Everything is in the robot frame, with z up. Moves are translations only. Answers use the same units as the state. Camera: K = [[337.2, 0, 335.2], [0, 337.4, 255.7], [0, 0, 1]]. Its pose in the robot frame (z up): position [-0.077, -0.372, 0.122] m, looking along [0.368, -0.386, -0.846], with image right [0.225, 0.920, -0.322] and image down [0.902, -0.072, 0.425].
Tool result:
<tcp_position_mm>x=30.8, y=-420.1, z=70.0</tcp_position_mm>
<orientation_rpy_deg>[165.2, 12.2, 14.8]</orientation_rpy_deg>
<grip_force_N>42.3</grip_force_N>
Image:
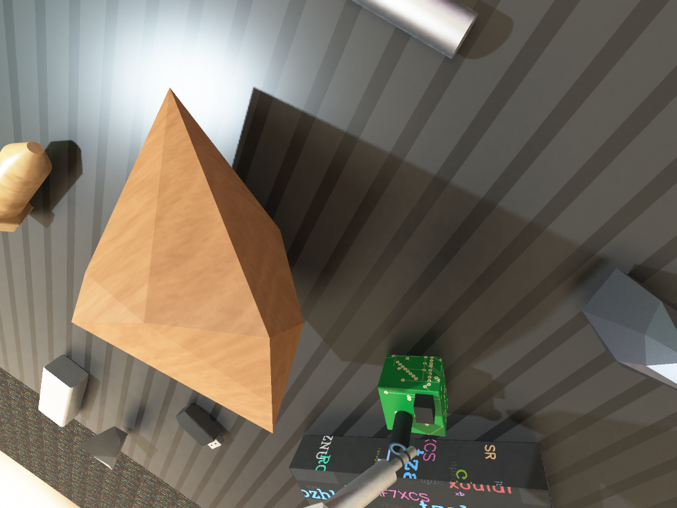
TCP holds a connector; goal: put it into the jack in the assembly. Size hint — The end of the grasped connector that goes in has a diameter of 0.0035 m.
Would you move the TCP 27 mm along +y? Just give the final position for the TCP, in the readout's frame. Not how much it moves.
x=30.8, y=-393.1, z=70.0
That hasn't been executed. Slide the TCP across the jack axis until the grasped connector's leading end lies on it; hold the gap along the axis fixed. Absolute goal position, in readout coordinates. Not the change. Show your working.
Now at x=30.8, y=-420.1, z=70.0
Move by x=2.3, y=-6.6, z=0.0
x: 30.8 + 2.3 = 33.1
y: -420.1 - 6.6 = -426.7
z: 70.0 + 0.0 = 70.0
So: x=33.1, y=-426.7, z=70.0
